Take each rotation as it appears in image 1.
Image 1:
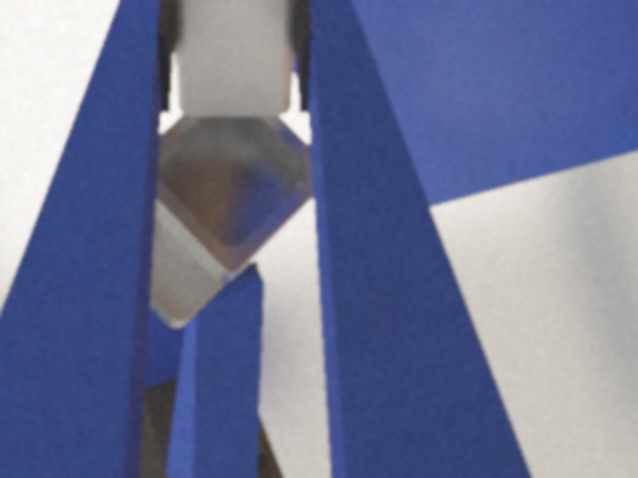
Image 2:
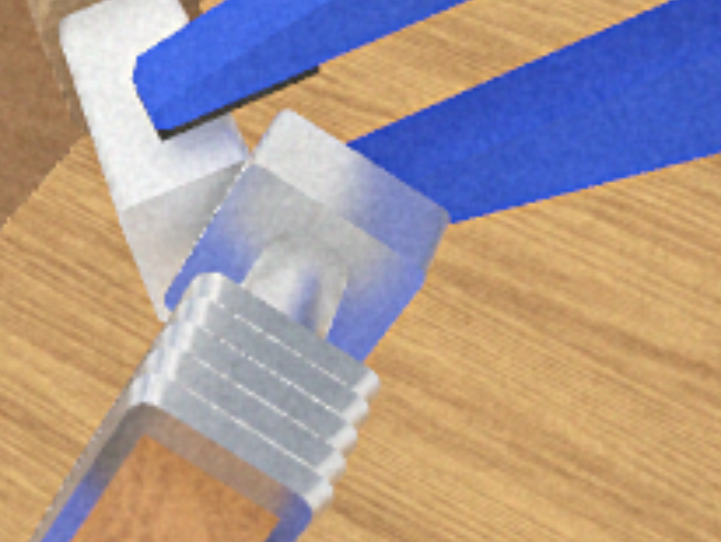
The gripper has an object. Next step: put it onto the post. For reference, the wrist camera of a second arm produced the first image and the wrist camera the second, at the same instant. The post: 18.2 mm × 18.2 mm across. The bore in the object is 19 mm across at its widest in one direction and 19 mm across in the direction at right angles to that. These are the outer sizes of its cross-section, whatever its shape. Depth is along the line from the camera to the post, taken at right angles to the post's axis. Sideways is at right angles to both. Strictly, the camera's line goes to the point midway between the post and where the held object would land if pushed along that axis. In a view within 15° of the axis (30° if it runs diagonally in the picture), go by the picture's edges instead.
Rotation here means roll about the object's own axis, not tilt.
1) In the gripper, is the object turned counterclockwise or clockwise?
counterclockwise

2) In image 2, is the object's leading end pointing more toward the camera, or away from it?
away

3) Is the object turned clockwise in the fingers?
no
